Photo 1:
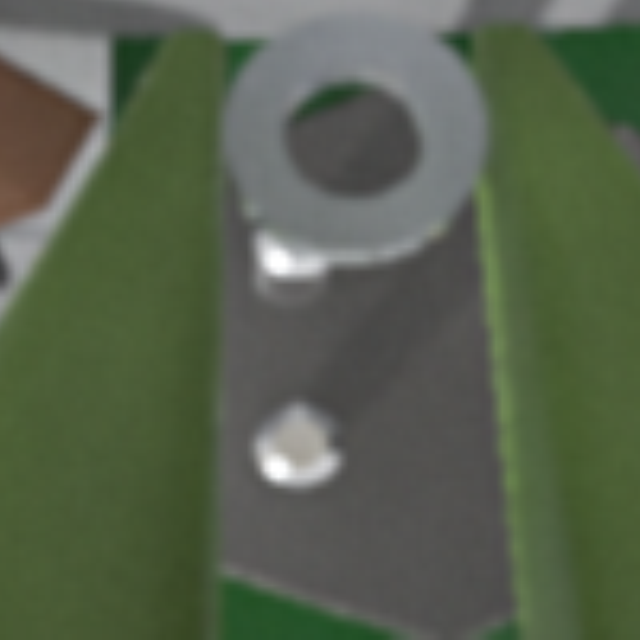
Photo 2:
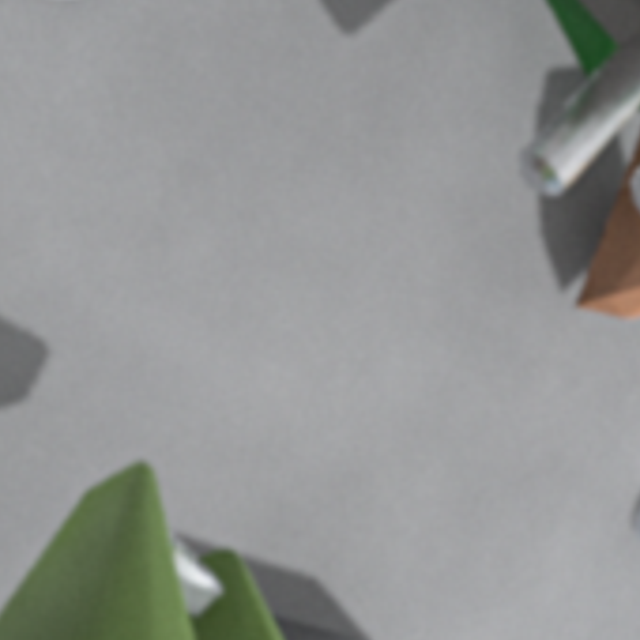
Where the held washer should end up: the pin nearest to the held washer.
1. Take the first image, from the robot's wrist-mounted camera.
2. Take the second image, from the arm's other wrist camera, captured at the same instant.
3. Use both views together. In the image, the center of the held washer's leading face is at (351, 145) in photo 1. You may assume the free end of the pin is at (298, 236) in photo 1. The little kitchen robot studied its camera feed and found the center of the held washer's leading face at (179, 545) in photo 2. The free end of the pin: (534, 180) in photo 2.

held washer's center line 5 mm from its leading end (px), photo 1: (355, 131)
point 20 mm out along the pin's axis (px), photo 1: (302, 211)
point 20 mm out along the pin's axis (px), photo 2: (454, 264)
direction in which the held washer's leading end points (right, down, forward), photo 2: [0.72, -0.69, 0.08]
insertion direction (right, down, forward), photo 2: [0.72, -0.69, 0.08]
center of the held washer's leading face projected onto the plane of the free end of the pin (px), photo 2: (545, 174)
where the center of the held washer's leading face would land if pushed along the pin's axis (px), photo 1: (315, 268)
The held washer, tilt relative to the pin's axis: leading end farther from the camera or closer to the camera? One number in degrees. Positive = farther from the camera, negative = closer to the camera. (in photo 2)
0
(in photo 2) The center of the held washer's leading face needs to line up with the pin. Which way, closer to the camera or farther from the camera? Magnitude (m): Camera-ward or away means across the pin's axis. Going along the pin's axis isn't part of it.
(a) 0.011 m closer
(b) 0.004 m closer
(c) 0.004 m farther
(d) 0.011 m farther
c
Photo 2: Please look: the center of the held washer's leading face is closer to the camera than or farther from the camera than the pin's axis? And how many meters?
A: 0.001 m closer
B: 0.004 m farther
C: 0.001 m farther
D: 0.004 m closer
D
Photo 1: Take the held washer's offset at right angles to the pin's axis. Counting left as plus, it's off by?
-2 mm
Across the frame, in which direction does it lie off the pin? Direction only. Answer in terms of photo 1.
right
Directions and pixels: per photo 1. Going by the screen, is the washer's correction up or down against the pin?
The correction is up on the screen.
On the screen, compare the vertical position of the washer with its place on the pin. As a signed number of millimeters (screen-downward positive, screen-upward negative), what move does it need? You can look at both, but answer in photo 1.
-4 mm
